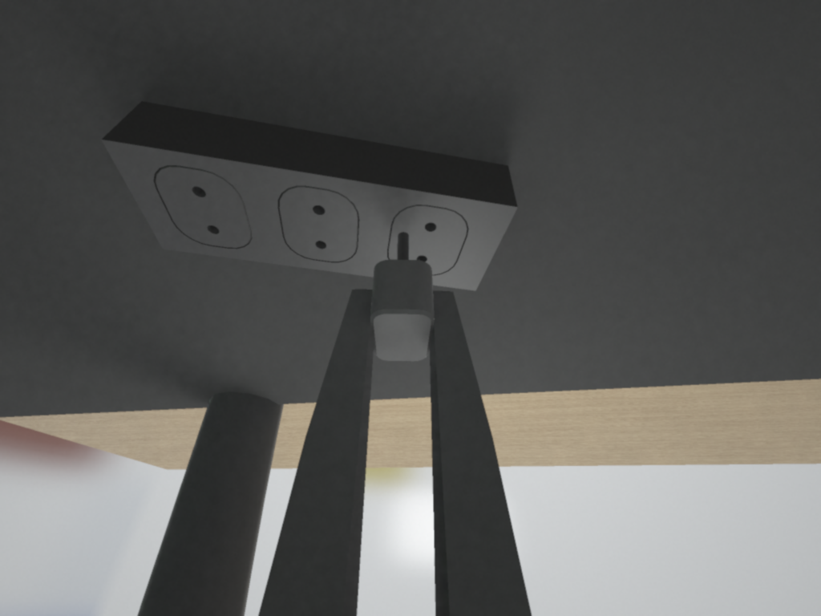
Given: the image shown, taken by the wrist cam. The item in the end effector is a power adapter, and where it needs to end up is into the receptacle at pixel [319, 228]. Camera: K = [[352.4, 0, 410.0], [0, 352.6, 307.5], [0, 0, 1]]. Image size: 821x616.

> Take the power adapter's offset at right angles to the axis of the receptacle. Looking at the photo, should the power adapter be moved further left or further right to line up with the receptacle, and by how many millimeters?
Further left, 34.8 mm
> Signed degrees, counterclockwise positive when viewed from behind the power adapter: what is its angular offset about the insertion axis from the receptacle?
+8
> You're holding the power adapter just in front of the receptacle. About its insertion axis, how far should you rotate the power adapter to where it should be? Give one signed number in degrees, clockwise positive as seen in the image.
+8°
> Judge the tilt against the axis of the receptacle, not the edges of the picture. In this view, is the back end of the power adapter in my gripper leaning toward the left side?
No
